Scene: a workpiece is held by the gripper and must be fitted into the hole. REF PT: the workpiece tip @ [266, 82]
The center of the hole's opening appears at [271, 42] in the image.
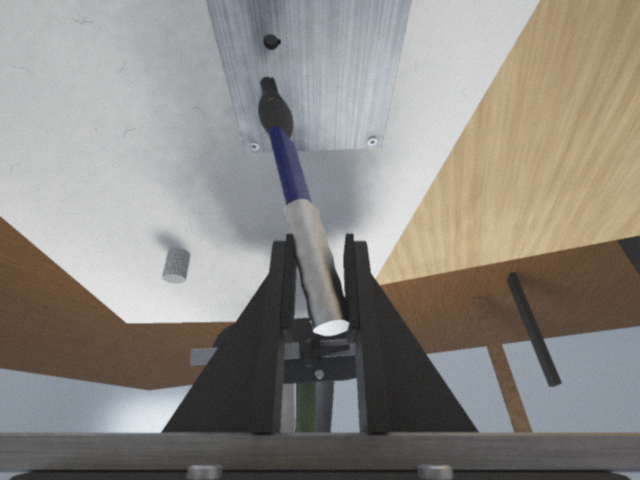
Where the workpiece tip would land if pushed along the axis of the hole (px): [267, 71]
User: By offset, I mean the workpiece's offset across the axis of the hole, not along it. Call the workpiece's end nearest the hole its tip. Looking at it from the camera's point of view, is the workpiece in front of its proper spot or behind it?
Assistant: behind
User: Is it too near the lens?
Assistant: No
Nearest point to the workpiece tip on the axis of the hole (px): [270, 53]
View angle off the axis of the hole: 27°
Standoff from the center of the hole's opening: 7.6 mm
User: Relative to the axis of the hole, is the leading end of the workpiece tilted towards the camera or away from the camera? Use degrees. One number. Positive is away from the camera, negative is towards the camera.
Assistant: +2
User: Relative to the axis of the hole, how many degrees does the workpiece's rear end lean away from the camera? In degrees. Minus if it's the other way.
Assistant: -2
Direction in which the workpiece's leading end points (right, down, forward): [-0.24, -0.82, 0.52]
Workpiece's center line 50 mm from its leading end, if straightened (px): [261, 182]
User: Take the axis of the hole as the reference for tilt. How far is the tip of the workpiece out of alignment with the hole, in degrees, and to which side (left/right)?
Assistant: 10 degrees, left
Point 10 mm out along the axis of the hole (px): [270, 57]
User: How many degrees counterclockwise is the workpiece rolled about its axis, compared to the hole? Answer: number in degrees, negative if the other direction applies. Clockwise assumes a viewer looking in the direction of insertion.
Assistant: +28
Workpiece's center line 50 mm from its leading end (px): [292, 178]
